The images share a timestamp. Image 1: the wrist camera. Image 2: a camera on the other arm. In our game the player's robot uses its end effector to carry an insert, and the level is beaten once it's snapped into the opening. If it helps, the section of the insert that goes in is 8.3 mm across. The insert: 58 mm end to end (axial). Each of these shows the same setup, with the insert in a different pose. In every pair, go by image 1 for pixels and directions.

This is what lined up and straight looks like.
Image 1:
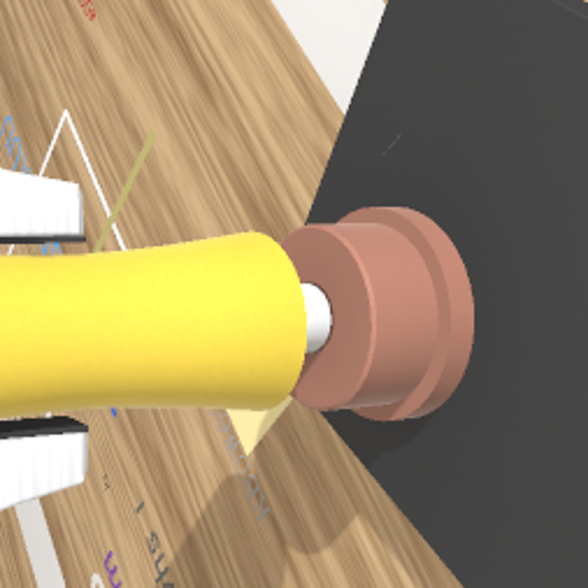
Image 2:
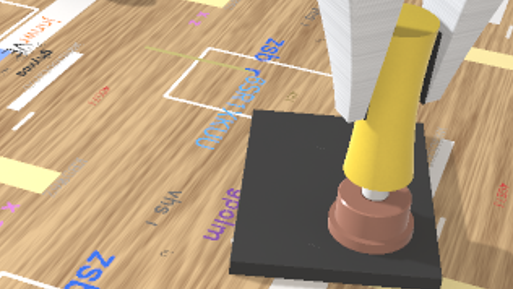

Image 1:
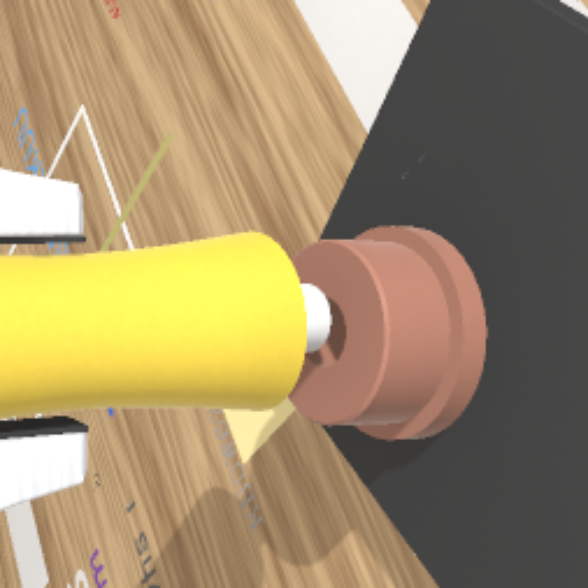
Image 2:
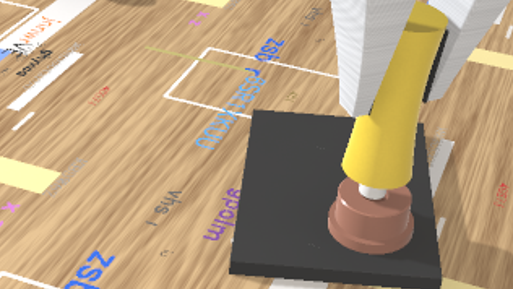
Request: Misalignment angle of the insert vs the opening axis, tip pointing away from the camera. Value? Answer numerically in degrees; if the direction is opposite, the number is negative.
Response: -1

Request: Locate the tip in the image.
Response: (310, 317)

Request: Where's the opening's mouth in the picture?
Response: (322, 331)

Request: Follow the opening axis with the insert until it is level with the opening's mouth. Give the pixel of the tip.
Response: (320, 317)

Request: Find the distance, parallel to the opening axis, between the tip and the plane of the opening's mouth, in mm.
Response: 1.6 mm

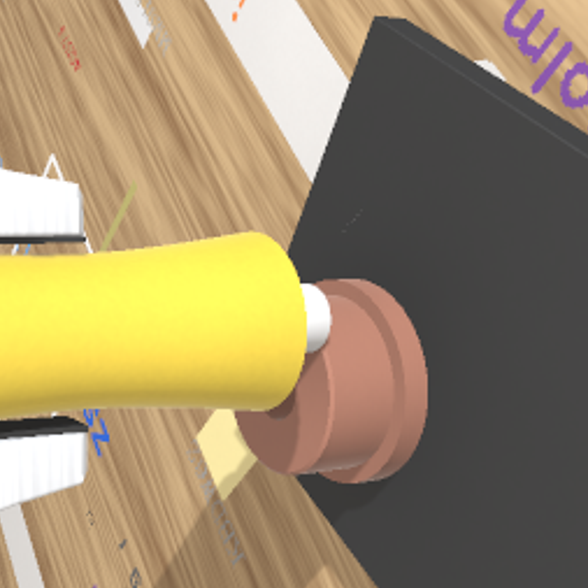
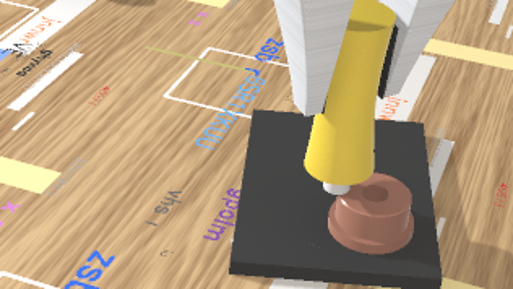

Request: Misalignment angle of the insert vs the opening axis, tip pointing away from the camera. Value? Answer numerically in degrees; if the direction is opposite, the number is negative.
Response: 0

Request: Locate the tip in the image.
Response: (310, 317)

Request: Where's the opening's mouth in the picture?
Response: (275, 386)

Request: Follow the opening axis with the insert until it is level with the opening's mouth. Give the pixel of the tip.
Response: (311, 317)

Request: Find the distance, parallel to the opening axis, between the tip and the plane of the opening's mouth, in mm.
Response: 0.2 mm

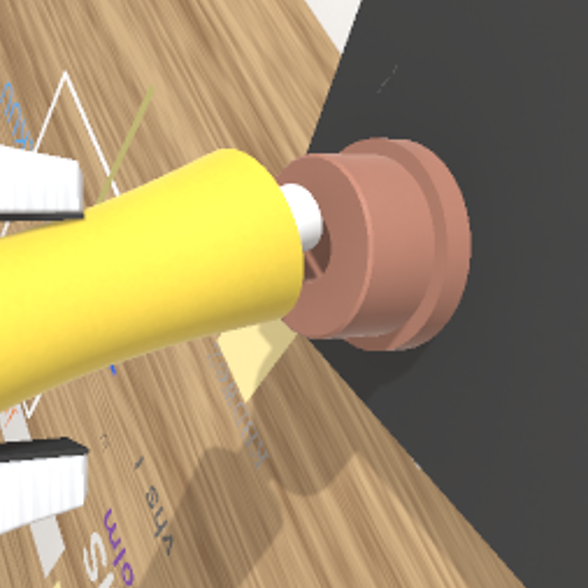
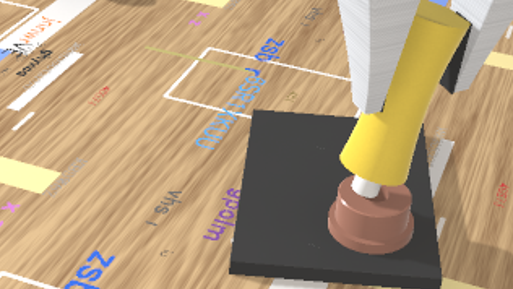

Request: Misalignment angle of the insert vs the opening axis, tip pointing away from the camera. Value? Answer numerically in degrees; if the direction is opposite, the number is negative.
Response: 0

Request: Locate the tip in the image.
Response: (300, 216)

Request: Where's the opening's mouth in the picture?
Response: (308, 246)

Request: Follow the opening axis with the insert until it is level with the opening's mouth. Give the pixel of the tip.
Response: (311, 216)

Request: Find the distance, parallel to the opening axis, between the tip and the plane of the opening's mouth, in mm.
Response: 1.7 mm
